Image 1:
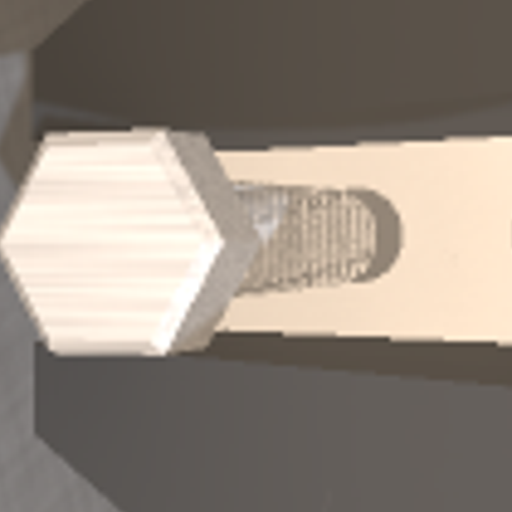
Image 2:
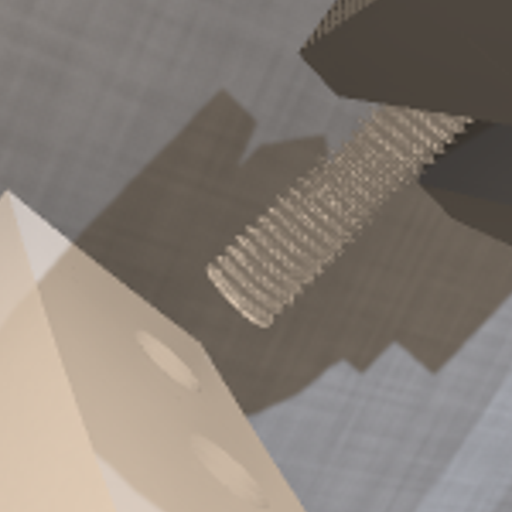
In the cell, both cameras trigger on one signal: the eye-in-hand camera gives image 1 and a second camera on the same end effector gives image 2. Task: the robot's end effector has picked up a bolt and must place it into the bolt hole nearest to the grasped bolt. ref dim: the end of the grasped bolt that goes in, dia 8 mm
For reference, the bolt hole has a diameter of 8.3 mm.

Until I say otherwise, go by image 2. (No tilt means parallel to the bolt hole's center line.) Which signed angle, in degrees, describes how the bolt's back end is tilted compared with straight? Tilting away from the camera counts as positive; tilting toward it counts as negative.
-2°

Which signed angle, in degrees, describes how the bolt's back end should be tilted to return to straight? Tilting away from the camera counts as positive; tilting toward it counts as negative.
+2°

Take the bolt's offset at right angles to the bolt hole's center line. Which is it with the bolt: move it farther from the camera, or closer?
Move it farther from the camera, 0.8 mm.

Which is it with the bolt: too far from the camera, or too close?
Too close to the camera, 0.8 mm.

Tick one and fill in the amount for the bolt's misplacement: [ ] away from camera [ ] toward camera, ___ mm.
Toward camera, 0.8 mm

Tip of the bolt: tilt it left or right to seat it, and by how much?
Right by 2°
